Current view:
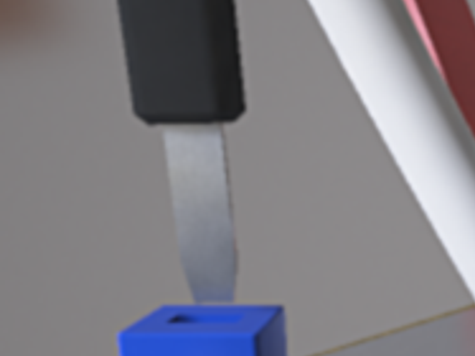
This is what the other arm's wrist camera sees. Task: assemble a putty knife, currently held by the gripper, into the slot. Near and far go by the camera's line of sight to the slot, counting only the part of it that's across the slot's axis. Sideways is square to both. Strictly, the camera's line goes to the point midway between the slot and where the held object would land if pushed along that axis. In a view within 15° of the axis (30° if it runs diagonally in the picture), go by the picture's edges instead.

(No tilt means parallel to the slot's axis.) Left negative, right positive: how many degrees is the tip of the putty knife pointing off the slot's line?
2°

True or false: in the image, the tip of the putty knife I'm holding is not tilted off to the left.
True

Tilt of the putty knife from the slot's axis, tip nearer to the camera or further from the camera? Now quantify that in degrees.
1° further

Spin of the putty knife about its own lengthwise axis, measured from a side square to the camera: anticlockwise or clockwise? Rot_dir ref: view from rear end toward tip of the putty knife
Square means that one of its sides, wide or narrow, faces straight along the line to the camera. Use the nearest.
clockwise
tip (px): (214, 302)
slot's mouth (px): (206, 318)
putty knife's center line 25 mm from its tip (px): (198, 173)
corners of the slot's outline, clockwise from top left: (165, 322), (177, 314), (245, 314), (236, 322)
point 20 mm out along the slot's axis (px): (197, 216)
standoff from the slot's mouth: 0.3 cm
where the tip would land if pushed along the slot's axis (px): (216, 318)
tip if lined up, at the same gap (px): (205, 302)
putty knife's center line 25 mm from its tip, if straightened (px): (204, 172)
